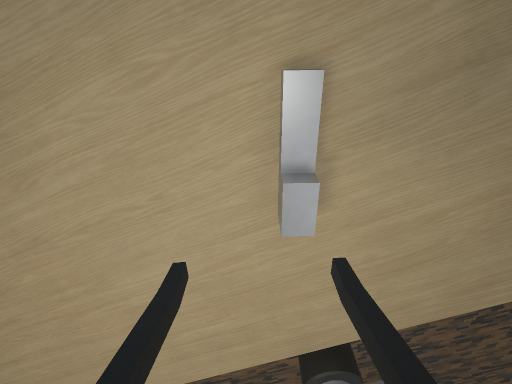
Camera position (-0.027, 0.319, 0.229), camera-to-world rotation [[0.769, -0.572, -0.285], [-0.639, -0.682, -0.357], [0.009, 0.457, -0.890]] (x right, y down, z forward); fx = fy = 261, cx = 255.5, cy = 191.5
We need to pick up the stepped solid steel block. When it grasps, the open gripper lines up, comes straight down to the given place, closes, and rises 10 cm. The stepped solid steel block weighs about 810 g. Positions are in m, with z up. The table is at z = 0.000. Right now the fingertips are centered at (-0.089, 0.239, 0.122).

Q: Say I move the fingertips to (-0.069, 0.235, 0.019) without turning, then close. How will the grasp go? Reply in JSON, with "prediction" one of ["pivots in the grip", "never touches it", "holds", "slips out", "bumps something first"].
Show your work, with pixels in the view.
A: Open fingertips: (232, 176) and (321, 174)
Their height above the table: 0.019 m
Way in: clear.
The fingers overlap it by 0.019 m from their tips.
Width at the pads: 0.029 m
Once gripped, the pads press on it head-on.
Weight: about 810 g
Center of mass: (297, 169), 0.003 m horizontally from the middle of where it's gripped
The pads can hold that.
Answer: {"prediction": "holds"}

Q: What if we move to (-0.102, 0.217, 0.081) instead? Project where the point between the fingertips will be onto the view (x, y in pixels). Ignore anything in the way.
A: (263, 253)

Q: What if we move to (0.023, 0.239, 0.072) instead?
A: (404, 114)

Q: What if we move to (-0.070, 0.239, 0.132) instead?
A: (289, 264)

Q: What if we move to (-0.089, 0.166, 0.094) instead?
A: (321, 297)

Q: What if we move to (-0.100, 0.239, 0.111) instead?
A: (244, 263)

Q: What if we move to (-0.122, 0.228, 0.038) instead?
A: (236, 225)

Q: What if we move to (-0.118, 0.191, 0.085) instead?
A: (268, 288)
